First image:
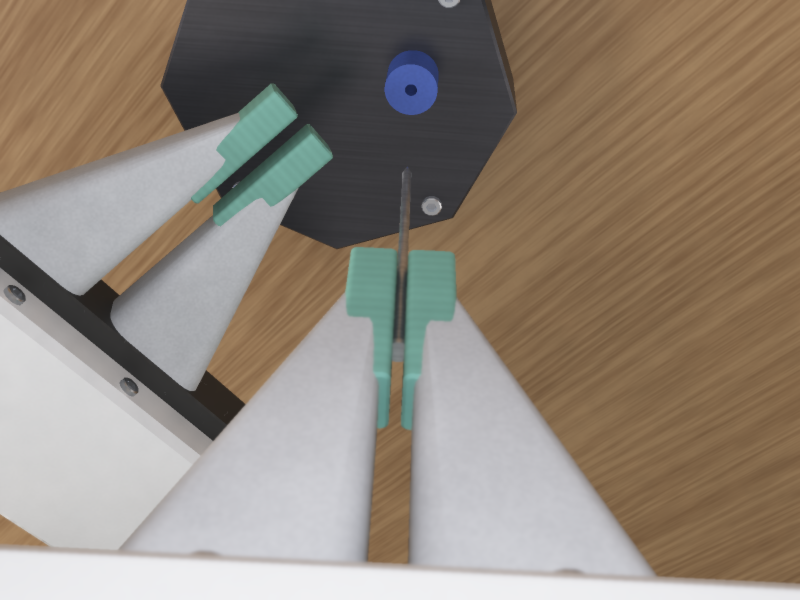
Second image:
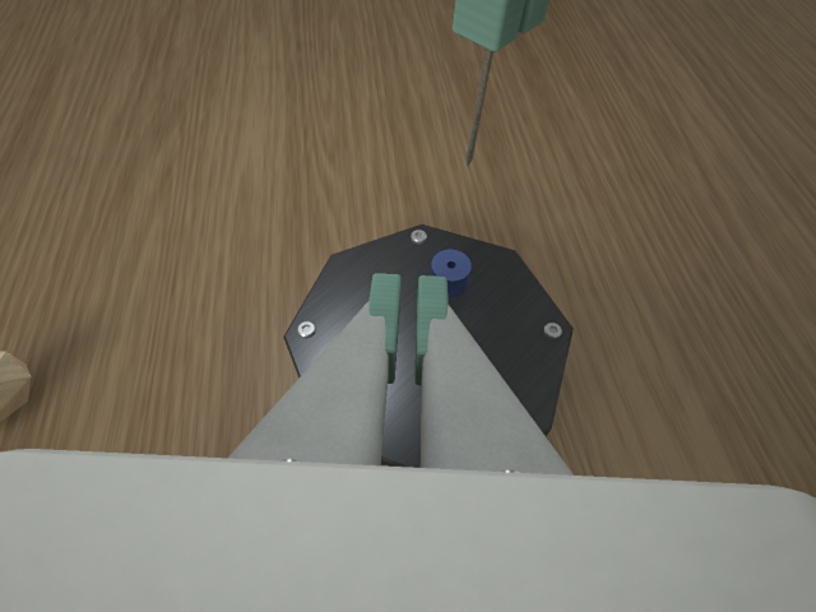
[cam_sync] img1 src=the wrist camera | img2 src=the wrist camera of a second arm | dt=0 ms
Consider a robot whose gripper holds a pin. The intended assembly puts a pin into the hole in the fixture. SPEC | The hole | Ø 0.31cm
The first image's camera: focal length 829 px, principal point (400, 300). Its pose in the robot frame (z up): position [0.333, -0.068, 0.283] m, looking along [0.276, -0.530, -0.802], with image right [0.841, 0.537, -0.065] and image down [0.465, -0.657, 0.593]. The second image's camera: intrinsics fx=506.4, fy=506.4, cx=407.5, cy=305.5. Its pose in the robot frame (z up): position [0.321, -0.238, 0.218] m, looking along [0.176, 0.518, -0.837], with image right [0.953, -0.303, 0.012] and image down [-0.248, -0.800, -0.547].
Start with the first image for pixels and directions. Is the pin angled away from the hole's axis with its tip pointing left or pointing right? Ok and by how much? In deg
Left, 2°
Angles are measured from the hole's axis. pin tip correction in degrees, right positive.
2
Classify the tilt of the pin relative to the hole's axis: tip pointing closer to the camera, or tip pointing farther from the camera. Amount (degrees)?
Closer, 1°
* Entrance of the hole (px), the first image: (410, 90)
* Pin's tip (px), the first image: (407, 167)
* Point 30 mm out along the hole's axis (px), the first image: (403, 142)
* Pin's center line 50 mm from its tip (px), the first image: (400, 314)
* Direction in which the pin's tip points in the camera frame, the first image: [0.03, -0.61, 0.79]
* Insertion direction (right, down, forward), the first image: [0.07, -0.59, 0.80]
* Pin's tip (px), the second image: (467, 166)
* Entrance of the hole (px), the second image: (451, 264)
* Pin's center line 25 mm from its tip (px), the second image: (484, 79)
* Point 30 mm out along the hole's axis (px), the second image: (460, 200)
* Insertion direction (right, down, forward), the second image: [-0.01, 0.55, 0.84]
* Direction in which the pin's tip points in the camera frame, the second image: [-0.05, 0.56, 0.83]
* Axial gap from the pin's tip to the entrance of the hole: 42 mm
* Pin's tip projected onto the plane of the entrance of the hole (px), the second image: (454, 262)
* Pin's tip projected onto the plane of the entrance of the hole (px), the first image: (416, 90)
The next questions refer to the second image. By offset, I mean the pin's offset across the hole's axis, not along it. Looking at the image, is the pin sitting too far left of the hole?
No
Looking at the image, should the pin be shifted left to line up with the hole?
Yes
